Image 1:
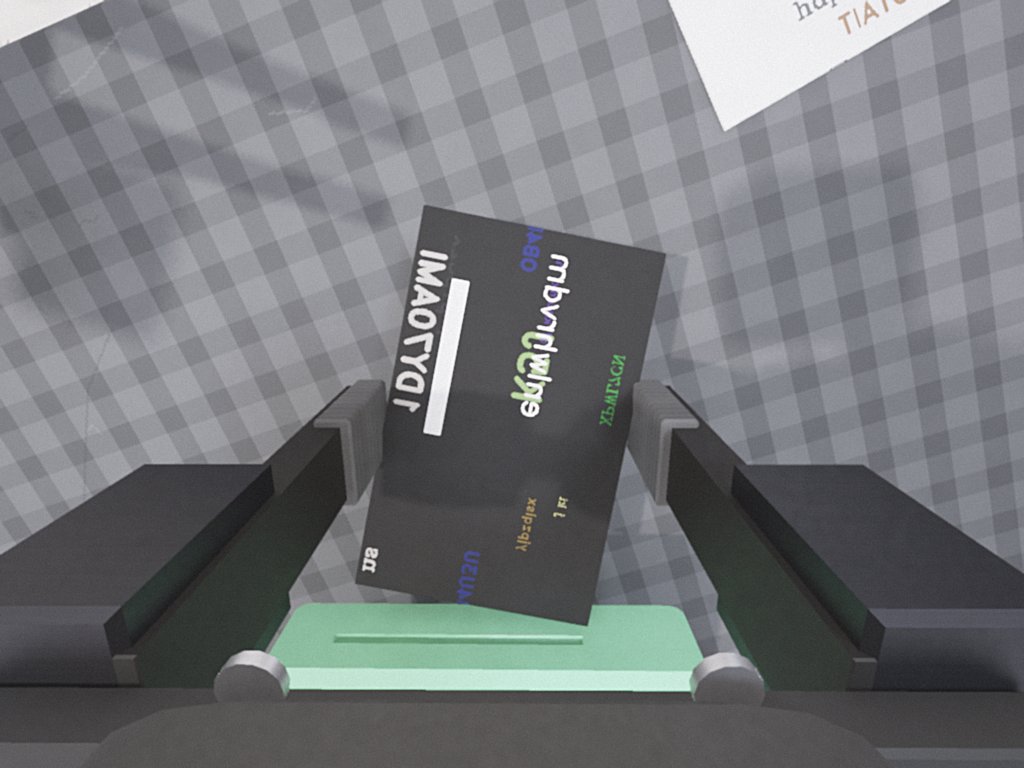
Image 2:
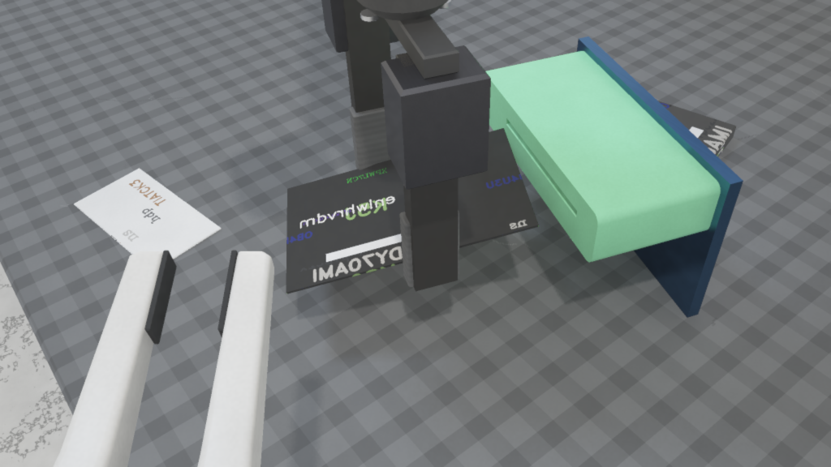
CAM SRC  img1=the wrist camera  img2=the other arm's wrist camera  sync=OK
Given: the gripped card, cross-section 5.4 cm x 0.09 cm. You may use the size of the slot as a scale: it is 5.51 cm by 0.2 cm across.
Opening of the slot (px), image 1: [458, 639]
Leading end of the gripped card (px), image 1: [471, 604]
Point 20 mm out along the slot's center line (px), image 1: [455, 560]
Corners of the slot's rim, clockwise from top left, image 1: [337, 635], [580, 637], [581, 643], [334, 641]
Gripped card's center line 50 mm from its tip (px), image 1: [514, 390]
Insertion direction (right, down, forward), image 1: [0.00, 0.96, 0.27]
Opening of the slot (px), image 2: [538, 164]
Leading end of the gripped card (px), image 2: [520, 173]
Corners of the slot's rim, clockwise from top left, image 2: [507, 119], [575, 210], [575, 215], [507, 124]
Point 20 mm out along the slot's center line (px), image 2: [484, 177]
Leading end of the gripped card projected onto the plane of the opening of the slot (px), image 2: [534, 170]
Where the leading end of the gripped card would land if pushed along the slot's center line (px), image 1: [472, 624]

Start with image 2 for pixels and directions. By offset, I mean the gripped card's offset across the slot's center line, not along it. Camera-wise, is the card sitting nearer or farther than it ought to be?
farther

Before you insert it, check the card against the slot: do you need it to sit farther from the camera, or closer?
Closer

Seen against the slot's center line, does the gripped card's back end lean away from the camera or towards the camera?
Away

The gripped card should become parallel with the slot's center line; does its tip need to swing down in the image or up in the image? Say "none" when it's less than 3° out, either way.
none

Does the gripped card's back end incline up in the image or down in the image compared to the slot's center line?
Down

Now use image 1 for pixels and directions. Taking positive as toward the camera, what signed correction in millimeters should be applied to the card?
+4.3 mm

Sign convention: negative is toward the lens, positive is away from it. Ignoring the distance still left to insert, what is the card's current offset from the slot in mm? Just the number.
4.3

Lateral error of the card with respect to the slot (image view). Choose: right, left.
Right

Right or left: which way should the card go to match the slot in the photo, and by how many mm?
Left, 3.3 mm
